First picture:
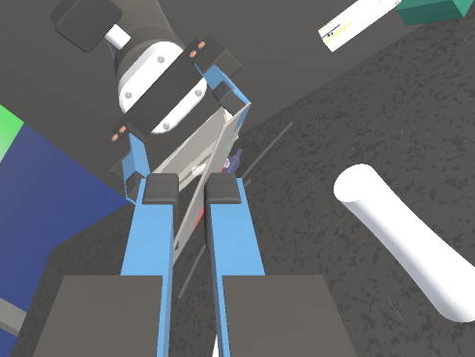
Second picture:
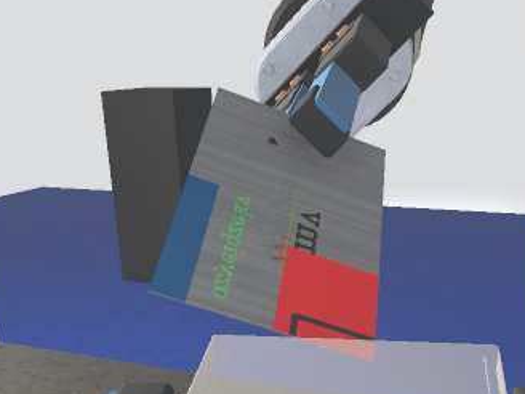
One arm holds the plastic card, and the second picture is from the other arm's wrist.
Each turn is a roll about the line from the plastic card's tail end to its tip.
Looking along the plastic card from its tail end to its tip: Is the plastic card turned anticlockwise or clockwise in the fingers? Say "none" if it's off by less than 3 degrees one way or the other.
clockwise
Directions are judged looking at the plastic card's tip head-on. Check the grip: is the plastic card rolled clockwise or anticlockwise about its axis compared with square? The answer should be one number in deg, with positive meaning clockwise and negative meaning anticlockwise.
-23.0
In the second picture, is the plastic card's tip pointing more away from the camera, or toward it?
toward
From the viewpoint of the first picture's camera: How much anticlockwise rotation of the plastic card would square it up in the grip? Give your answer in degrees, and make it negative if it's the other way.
23.0
